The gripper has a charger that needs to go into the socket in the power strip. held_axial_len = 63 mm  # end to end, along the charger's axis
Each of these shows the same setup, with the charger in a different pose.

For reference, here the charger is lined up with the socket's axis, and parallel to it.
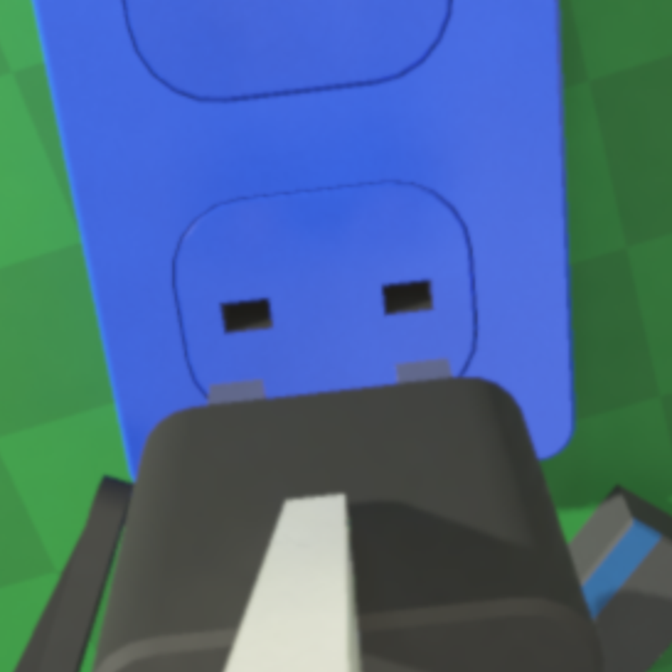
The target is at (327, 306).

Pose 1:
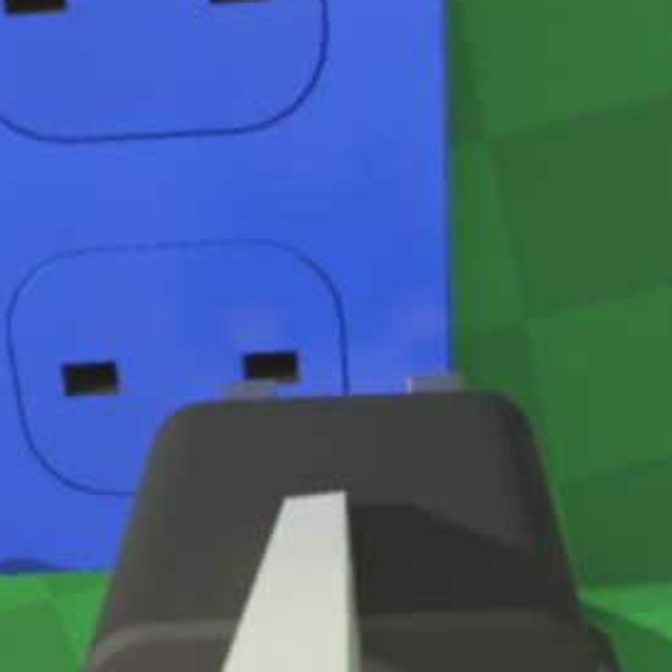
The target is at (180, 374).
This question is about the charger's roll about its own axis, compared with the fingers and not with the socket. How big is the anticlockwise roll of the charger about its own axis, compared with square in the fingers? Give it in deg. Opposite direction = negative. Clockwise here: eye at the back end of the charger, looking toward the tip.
-3.8

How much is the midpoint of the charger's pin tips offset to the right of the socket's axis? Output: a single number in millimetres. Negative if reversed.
19.6

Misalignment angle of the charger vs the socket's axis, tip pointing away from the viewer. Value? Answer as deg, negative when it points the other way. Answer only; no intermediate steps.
0.6

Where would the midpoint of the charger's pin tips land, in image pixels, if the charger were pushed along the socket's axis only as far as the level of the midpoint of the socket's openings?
(342, 374)
